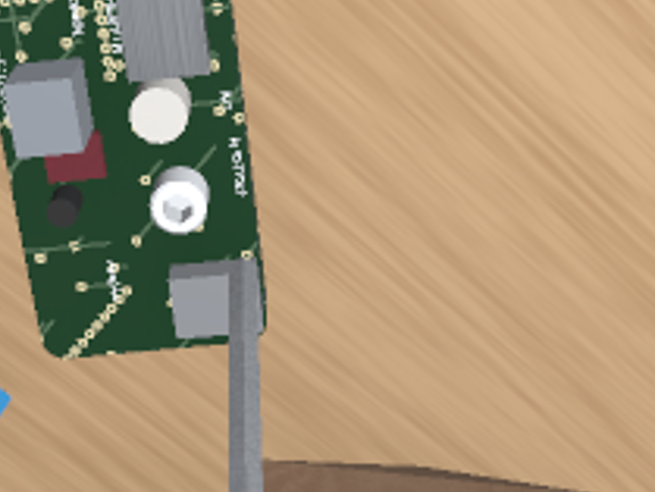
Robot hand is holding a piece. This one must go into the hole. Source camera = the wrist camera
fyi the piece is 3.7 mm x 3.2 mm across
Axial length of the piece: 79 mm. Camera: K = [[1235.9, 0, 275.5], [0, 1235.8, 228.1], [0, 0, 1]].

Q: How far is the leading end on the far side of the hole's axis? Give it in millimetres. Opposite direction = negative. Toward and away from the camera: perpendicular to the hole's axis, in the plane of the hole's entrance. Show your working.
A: Leading end at (242, 268), hole at (177, 209)
Gap along the axis ≈ 6.6 mm
Pushed straight in, it lands at (243, 245)
Its miss has a component of 29.2 px to the far side
Scale that way ≈ 7.74 px/mm
Offset = 29.2 / 7.74 = 3.8 mm
Answer: 3.8
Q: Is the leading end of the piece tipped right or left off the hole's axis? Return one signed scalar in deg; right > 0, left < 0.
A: -3
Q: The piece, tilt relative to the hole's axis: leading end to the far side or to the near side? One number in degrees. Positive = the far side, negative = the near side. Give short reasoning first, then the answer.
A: If it were straight, the piece would be seen about 25° from end-on
It's seen about 36° from end-on
Its rear end leans 36 - 25 = 11° to the far side, so its leading end points to the near side
Answer: -11
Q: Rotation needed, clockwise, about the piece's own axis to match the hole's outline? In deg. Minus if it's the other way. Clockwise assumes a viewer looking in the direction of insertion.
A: -6
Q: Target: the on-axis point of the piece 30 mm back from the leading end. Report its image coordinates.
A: (245, 456)
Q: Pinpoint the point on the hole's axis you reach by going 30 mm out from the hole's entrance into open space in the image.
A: (156, 325)
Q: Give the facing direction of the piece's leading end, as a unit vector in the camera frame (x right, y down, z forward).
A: [-0.03, -0.57, 0.82]
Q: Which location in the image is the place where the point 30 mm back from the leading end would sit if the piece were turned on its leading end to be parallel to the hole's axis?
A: (236, 404)
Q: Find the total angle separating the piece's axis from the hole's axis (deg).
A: 12°
